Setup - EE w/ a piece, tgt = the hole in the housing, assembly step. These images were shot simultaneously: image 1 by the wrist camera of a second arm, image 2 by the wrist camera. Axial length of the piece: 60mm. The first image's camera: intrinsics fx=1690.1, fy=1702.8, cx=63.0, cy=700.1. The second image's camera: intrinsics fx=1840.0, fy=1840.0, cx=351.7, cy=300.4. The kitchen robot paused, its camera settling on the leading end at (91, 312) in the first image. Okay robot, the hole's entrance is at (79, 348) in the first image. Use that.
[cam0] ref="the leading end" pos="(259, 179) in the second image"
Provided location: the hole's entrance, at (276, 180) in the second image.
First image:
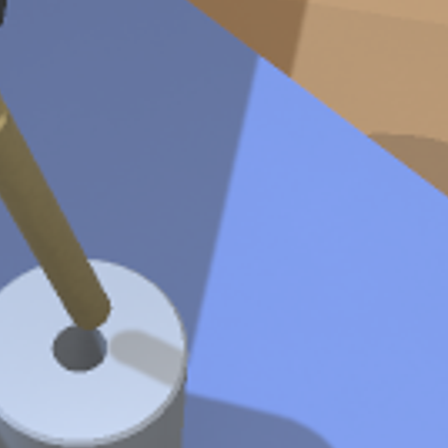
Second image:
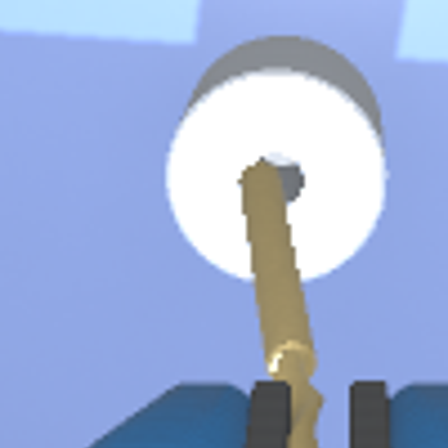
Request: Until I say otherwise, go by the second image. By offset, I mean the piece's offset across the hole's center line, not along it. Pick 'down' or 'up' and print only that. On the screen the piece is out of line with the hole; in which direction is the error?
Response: up

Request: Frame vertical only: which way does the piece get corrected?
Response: Toward the bottom

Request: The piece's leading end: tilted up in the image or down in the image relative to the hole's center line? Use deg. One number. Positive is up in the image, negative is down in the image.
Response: 14
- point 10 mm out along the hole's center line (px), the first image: (77, 275)
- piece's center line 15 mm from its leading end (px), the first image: (36, 213)
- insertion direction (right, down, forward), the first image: [0.03, 0.35, 0.94]
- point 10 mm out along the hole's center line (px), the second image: (271, 210)
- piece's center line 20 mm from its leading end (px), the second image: (282, 311)
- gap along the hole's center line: 3 mm
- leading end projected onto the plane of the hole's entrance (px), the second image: (261, 169)
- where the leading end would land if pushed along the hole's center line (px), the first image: (92, 336)
